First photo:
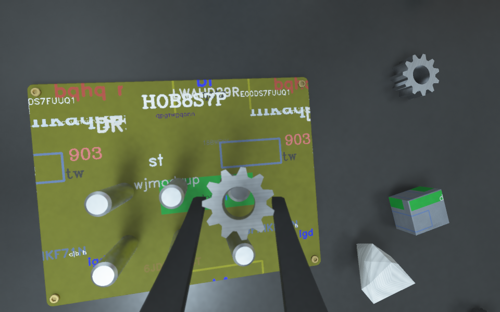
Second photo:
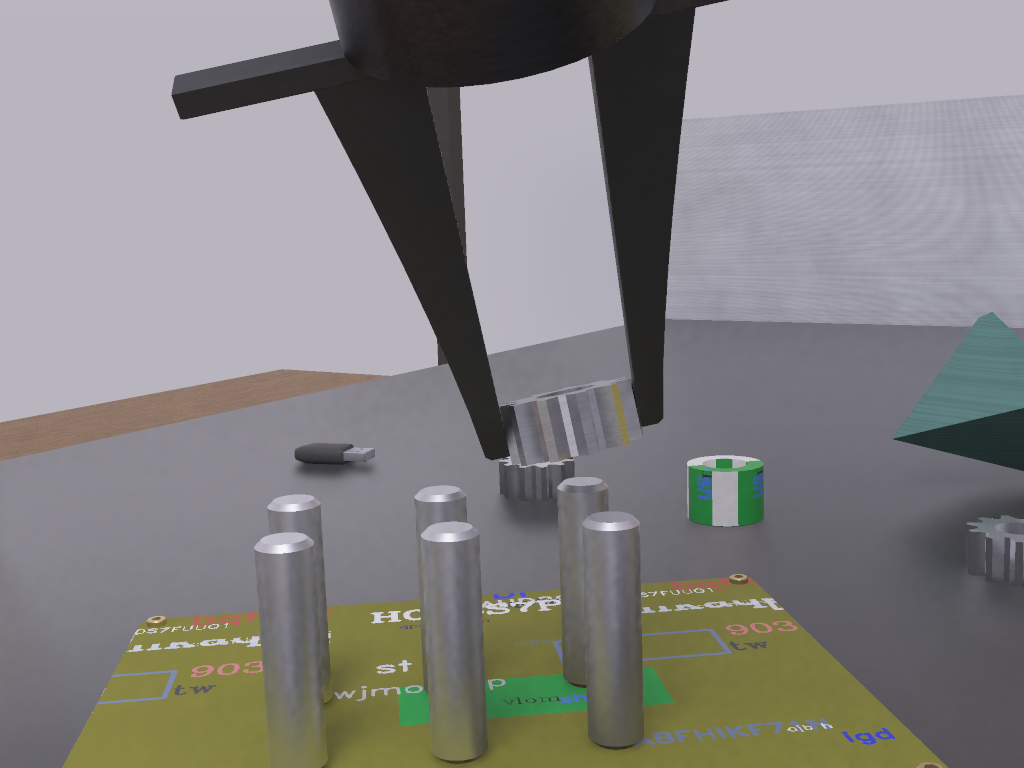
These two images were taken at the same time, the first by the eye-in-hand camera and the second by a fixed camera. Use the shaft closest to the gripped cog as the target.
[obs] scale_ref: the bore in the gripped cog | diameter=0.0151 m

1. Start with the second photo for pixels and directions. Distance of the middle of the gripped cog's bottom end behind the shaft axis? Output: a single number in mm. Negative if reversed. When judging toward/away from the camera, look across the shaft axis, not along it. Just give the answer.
-4.8

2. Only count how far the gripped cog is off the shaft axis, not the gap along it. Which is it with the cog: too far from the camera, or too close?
Too close to the camera, 4.8 mm.

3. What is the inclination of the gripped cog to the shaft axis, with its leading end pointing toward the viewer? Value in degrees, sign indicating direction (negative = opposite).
5

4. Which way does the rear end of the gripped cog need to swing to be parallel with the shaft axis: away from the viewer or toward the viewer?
Toward

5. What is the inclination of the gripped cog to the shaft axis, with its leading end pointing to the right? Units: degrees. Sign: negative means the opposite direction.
11
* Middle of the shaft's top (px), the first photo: (239, 190)
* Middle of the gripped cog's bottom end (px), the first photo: (239, 201)
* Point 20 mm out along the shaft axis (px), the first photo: (245, 195)
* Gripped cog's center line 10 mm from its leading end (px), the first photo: (238, 202)
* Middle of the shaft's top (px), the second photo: (582, 481)
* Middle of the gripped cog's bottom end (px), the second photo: (577, 449)
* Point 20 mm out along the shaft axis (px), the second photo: (580, 402)
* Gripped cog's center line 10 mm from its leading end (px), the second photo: (569, 410)
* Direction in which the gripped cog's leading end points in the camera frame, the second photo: [0.22, 0.98, 0.05]
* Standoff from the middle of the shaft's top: 9.0 mm
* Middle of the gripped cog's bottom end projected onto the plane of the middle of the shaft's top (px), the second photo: (578, 485)
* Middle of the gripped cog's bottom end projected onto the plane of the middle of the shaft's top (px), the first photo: (236, 199)

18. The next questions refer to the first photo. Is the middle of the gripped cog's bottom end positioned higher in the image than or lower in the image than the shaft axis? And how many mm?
4.7 mm lower
